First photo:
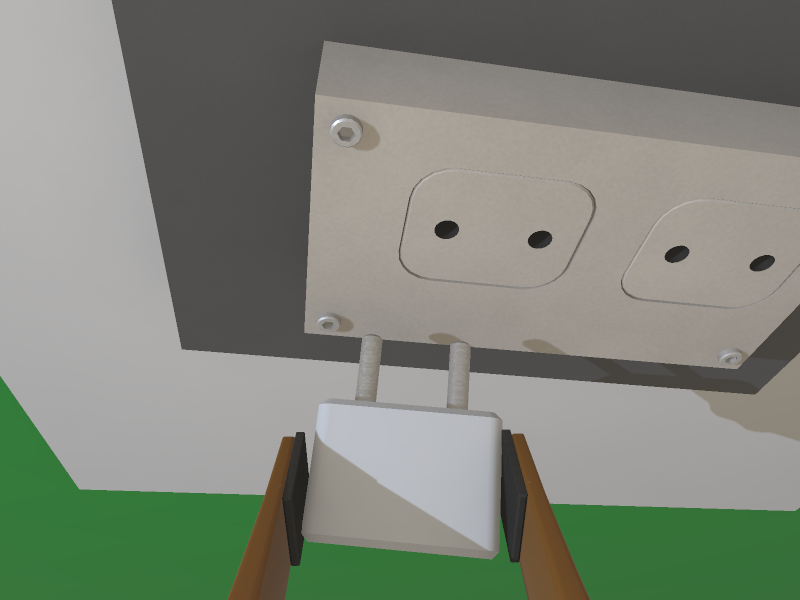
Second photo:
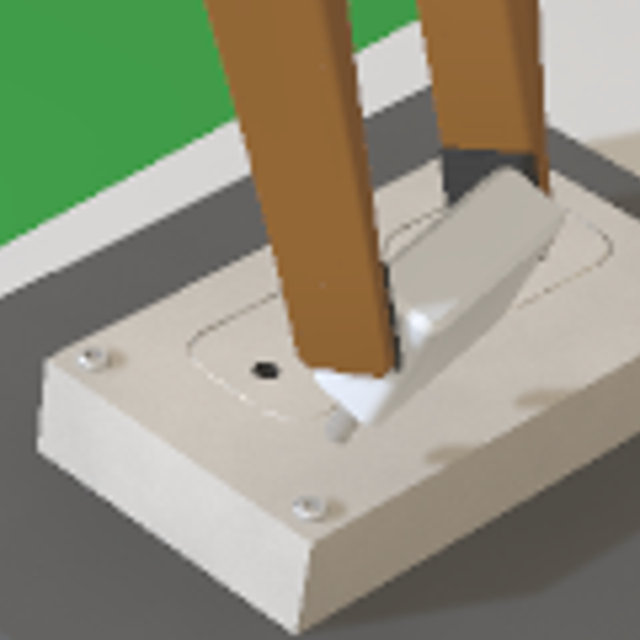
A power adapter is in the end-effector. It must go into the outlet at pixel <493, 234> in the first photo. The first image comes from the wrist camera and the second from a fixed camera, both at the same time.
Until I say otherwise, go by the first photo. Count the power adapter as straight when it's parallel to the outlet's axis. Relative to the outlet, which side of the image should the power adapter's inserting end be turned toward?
Left
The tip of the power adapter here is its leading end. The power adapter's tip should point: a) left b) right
a
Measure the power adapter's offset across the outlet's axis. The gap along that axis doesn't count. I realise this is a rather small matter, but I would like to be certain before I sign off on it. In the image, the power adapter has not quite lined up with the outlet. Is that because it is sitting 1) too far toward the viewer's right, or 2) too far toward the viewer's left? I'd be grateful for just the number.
2
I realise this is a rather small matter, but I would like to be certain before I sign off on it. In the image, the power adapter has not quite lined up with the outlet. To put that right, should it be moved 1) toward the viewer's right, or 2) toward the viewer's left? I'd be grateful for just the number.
1
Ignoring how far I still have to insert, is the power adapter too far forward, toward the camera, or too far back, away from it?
It's too far back.
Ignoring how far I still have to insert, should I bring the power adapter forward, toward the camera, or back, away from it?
I should bring it forward.
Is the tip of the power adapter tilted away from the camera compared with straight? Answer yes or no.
no
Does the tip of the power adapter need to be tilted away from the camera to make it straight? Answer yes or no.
yes
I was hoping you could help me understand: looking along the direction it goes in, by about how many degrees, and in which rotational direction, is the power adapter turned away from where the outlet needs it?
8° counterclockwise
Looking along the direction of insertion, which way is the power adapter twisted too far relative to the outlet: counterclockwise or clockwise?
counterclockwise
